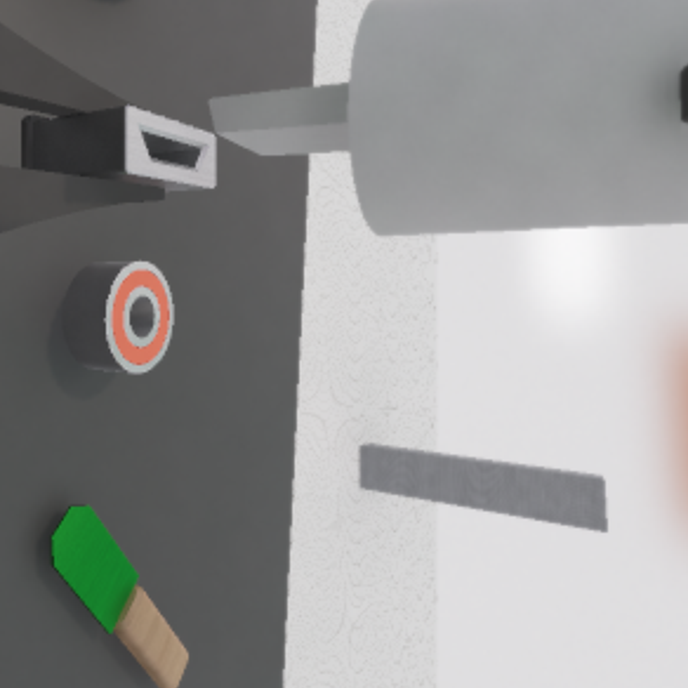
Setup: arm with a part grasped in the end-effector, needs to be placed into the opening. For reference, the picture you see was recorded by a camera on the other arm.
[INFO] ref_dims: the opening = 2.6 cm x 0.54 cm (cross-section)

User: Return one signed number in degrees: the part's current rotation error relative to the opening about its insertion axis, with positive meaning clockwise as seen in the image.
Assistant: 4
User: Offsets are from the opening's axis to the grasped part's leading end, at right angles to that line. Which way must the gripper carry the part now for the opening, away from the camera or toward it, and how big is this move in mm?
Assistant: Away from the camera, 14.4 mm.
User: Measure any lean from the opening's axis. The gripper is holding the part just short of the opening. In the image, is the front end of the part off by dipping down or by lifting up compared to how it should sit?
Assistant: up
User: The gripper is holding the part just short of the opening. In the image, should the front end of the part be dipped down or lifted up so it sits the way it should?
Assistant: down
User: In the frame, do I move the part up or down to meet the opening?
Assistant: down
